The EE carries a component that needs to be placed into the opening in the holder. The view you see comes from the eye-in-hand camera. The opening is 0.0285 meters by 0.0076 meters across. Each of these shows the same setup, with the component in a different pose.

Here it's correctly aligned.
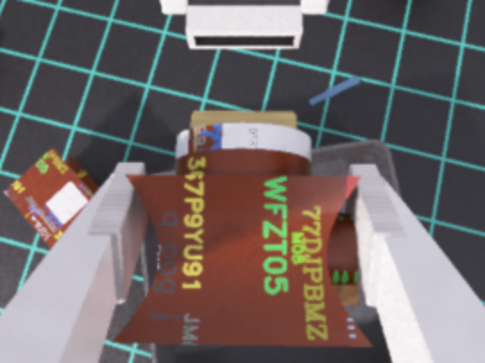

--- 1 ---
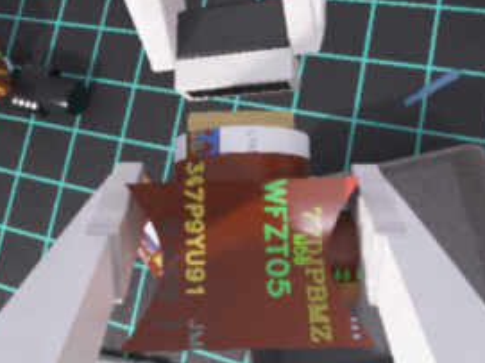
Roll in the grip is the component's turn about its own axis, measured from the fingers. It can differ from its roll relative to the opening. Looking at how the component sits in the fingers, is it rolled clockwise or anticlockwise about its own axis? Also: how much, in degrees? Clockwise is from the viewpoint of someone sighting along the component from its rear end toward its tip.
0°
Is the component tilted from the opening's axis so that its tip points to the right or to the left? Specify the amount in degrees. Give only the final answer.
1° left
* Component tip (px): [240, 114]
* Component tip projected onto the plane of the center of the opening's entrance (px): [240, 92]

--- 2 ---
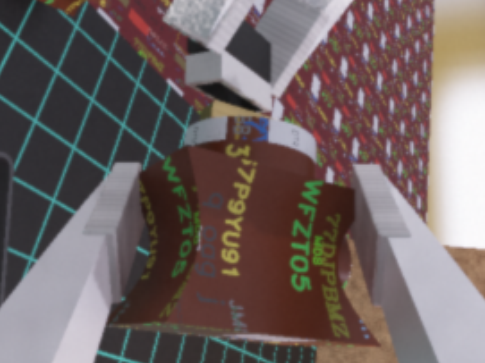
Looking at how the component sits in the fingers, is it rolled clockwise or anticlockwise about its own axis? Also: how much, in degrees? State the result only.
32° clockwise
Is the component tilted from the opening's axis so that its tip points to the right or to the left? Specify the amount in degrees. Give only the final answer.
4° right
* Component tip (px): [251, 117]
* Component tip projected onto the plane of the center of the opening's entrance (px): [251, 95]

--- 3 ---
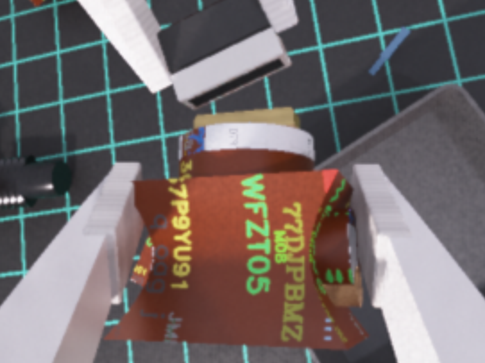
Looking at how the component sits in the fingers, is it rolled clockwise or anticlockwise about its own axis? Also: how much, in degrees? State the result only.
18° anticlockwise
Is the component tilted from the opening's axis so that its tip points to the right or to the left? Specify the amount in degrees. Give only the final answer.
20° right
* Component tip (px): [246, 114]
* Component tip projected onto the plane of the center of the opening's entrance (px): [233, 81]

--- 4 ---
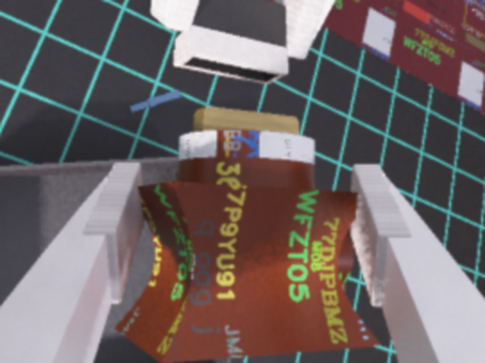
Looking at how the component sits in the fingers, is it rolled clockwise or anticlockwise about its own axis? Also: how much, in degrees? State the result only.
26° clockwise
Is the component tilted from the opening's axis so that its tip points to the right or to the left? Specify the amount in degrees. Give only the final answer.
1° right
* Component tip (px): [247, 113]
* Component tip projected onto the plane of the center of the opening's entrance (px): [247, 57]

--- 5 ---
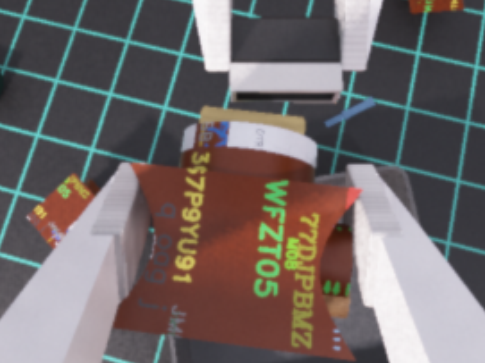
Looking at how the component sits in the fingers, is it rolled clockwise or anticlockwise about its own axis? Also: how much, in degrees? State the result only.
0°
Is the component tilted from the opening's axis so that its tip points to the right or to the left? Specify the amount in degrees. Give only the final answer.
6° right
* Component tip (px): [253, 115]
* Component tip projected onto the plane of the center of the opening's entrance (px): [253, 85]

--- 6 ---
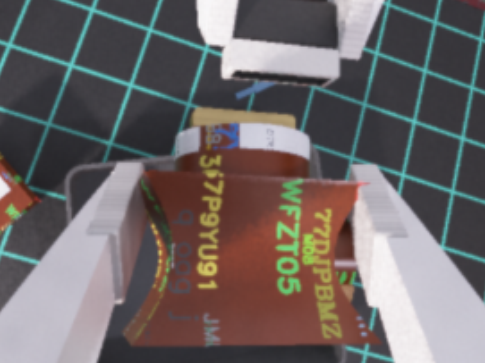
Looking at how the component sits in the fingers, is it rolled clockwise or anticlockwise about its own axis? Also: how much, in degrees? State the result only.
15° clockwise
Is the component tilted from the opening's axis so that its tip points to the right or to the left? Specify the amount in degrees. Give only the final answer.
1° left
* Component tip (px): [242, 114]
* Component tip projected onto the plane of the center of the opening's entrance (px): [243, 70]

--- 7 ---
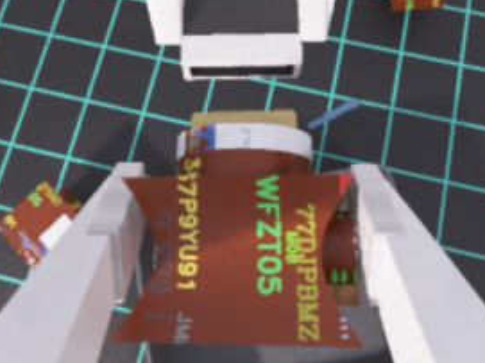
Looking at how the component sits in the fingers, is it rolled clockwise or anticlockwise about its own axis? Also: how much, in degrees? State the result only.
7° anticlockwise
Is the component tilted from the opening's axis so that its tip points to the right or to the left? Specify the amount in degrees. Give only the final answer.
1° right
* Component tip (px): [244, 114]
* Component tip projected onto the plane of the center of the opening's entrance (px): [244, 75]
